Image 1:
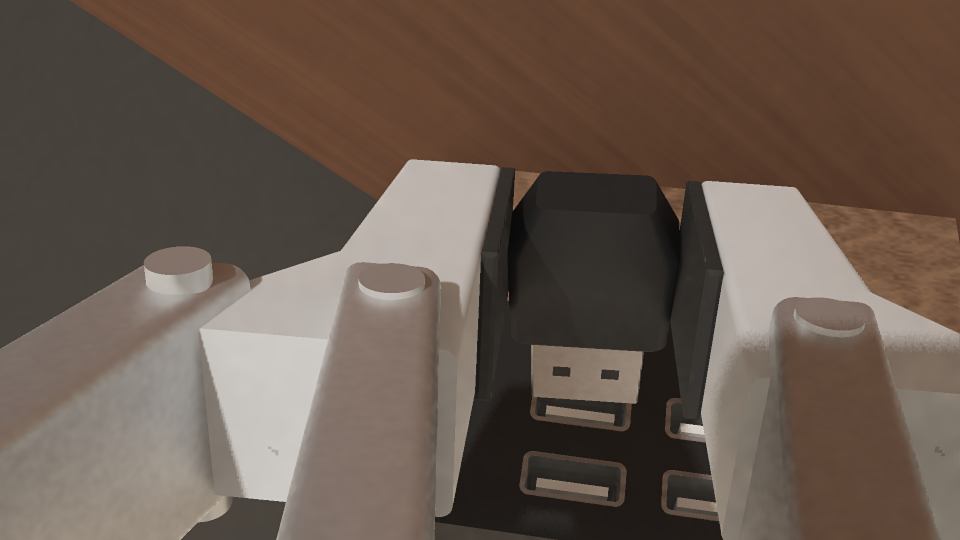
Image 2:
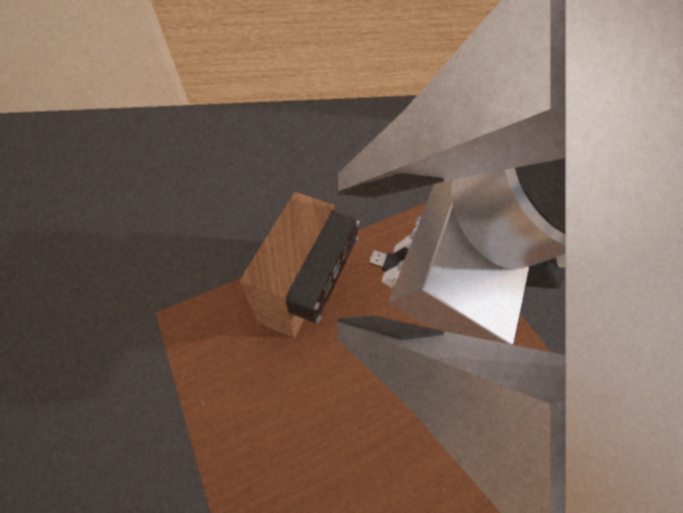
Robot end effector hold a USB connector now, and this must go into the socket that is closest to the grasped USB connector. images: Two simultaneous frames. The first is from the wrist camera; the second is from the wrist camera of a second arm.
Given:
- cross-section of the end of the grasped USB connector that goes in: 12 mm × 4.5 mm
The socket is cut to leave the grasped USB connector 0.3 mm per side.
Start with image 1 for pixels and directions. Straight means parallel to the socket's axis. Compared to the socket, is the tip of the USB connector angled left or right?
Right.
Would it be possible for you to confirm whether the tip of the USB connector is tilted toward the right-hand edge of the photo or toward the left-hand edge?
It is tilted toward the right-hand edge.
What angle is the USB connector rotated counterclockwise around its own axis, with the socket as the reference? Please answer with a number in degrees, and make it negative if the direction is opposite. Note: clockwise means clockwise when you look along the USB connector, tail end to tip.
3
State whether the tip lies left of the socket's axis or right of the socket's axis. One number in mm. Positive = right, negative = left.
-0.2
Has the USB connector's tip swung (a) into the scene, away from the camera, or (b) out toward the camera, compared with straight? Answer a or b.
b
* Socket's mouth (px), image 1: [573, 478]
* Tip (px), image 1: [584, 384]
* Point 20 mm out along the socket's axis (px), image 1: [584, 402]
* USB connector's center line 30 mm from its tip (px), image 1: [595, 204]
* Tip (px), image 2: [371, 257]
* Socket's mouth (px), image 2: [345, 248]
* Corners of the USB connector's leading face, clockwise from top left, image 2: [373, 250], [373, 252], [368, 264], [369, 261]
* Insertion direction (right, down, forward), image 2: [-0.92, -0.33, 0.20]
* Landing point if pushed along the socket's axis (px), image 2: [345, 248]
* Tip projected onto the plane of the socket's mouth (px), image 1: [571, 478]
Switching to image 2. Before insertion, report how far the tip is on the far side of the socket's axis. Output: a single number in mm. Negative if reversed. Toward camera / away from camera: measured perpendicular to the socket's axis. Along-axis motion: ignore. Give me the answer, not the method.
0.1
